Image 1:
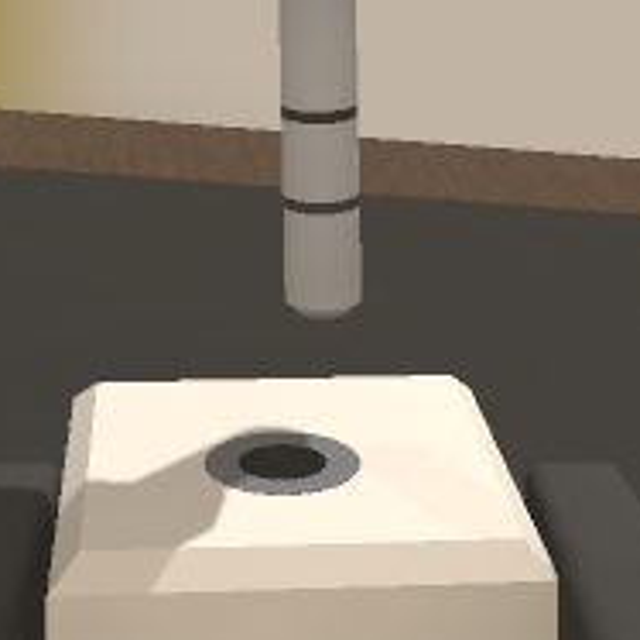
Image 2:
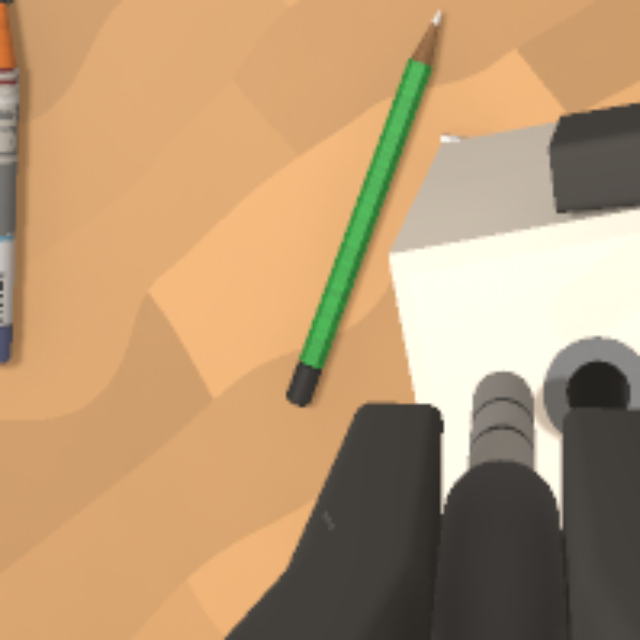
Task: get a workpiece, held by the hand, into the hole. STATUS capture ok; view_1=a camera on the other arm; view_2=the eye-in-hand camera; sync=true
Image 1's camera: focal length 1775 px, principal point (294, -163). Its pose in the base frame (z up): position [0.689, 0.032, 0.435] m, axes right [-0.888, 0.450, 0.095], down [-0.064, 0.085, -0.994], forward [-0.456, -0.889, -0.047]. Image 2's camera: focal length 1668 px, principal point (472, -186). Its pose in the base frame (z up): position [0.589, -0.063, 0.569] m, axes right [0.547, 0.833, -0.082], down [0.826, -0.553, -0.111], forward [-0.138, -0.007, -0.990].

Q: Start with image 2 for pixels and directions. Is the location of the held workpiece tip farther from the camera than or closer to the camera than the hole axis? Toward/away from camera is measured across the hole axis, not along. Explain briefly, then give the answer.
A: Image 2: tip at (503, 398), hole at (598, 393)
Image 1: tip at (323, 309), hole at (282, 462)
Let g be the gap along the axis, d the offset away from image 2's camera, and s the offset to the right in image 2
s ≈ -10.2 mm
In image 2 it looks 0.4 mm out along the axis: 0.3 g + 0.95 d + 0.08 s = 0.4
In image 1 it looks 12.0 mm out along the axis: 0.92 g + 0.07 d - 0.37 s = 12.0
Solving: g = 9.1 mm, d = -1.6 mm
Answer: closer
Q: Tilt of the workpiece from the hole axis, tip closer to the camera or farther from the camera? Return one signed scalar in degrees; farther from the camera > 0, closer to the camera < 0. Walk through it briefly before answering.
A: If it were straight, the workpiece would be seen about 18° from end-on
It's seen about 19° from end-on
Its tail end leans 19 - 18 = 1° farther from the camera, so its tip points closer to the camera
Answer: -1
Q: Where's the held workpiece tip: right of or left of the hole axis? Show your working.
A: Tip at (503, 398), hole at (598, 393)
Gap along the axis ≈ 9.0 mm
Pushed straight in, it lands at (506, 371)
Its miss has a component of 92.8 px left
Scale that way ≈ 9.12 px/mm
Offset = 92.8 / 9.12 = 10.2 mm
Answer: left
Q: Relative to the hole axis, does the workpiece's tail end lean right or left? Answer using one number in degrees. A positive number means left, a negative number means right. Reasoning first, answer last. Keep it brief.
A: Tip at (503, 398)
50 mm back along its center line: (499, 630)
If it were straight, that would be at (471, 616)
The difference has a component of 28.6 px right
At about 13.38 px/mm, that's 28.6 / 13.38 = 2.1 mm
Its tail end leans asin(2.1 / 50) = 2° that way, so its tip points left
Answer: -2
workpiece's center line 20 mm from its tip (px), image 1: (318, 72)
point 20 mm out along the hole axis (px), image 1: (283, 208)
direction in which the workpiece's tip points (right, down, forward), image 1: [0.02, 1.00, 0.09]
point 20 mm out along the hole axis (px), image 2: (600, 459)
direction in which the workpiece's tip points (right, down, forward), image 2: [0.02, 0.00, 1.00]
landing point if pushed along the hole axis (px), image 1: (322, 415)
